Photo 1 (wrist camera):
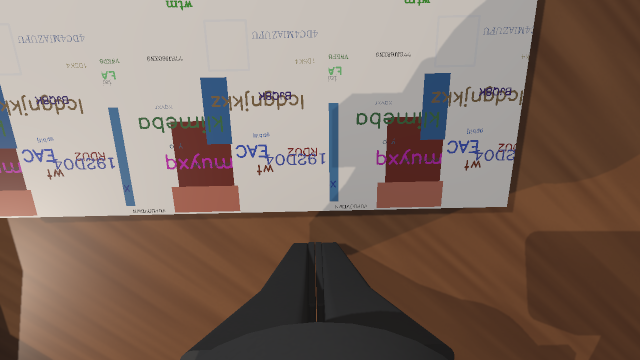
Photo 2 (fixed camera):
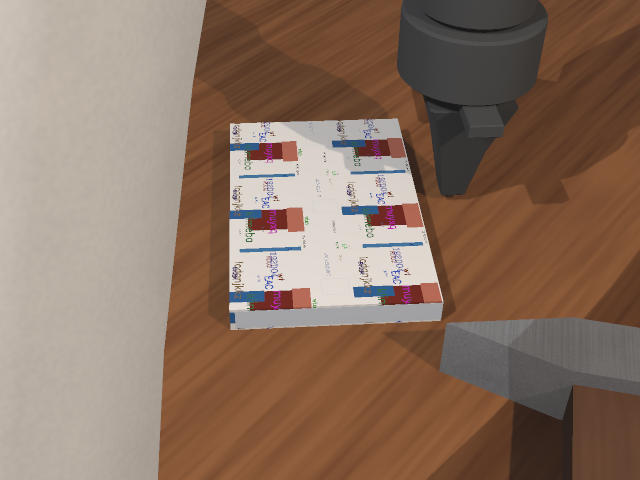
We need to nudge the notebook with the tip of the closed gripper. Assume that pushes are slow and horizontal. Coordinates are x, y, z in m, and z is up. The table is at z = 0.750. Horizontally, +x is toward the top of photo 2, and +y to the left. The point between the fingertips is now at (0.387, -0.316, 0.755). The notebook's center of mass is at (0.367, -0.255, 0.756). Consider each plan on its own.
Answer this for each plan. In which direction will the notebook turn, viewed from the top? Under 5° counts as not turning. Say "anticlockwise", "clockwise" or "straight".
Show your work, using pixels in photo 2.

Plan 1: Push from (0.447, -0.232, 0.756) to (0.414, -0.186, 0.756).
Center of mass: (324, 211)
Path: (280, 116) to (186, 150)
Looking along the push, its line passes 0.078 m right of the center of mass.
Pushing on the right turns it counterclockwise.
Answer: anticlockwise

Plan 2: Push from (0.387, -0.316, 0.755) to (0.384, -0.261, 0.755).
Center of mass: (324, 211)
Path: (450, 188) to (337, 191)
Looking along the push, its line passes 0.016 m right of the center of mass.
Pushing on the right turns it counterclockwise.
Answer: anticlockwise
